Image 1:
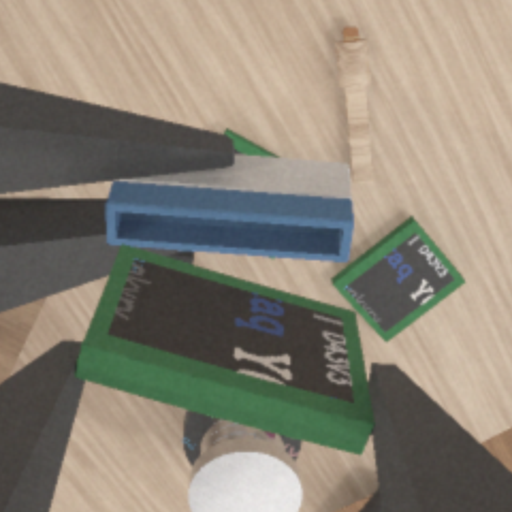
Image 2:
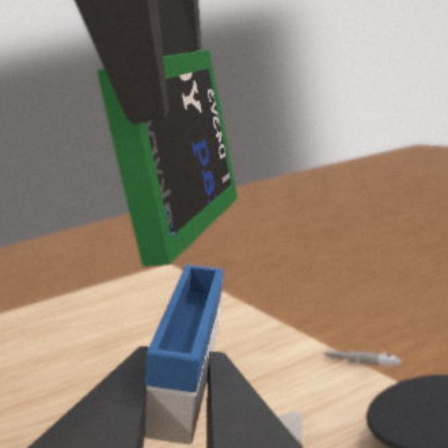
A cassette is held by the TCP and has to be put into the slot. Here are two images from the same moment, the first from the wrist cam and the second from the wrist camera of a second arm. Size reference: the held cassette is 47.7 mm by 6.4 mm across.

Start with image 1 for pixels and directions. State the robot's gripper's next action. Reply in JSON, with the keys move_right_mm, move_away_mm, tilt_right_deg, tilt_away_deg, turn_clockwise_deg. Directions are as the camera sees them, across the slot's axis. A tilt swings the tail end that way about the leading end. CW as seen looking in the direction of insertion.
{"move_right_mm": -2.3, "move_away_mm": 0.3, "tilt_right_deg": 1, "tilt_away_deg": 16, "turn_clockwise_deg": -13}
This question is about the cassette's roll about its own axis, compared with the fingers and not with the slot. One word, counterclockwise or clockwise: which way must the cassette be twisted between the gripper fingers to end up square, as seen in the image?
counterclockwise
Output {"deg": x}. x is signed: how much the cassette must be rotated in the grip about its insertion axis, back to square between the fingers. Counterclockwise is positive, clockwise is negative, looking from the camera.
{"deg": 13}
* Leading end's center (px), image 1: x=235, y=292
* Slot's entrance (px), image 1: x=228, y=233
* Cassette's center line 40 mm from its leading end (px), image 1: x=225, y=398
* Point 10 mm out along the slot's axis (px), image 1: x=225, y=263
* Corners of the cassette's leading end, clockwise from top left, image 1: x=122, y=243, x=355, y=310, x=344, y=338, x=114, y=272
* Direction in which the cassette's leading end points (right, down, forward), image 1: [0.00, -0.34, 0.94]
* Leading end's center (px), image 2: x=196, y=228
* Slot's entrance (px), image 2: x=191, y=304
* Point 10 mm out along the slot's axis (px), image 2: x=193, y=267
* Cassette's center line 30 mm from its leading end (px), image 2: x=171, y=106
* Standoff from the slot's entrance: 19.2 mm
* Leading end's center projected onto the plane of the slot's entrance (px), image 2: x=191, y=300
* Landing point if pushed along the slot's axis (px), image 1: x=239, y=233
